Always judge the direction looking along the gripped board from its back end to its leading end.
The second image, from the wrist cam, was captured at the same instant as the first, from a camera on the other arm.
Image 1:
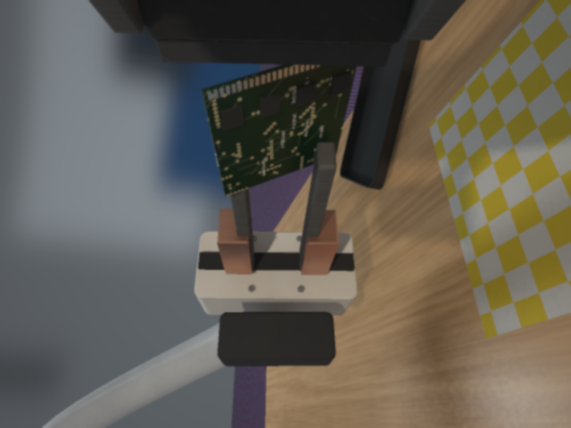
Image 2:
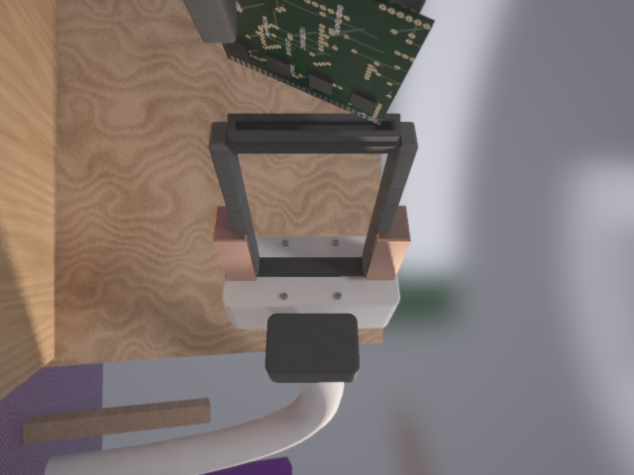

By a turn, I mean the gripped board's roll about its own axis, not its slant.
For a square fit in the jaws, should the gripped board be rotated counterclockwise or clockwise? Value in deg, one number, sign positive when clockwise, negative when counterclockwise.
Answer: -24
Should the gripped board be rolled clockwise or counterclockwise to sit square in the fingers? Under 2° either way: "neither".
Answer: Counterclockwise
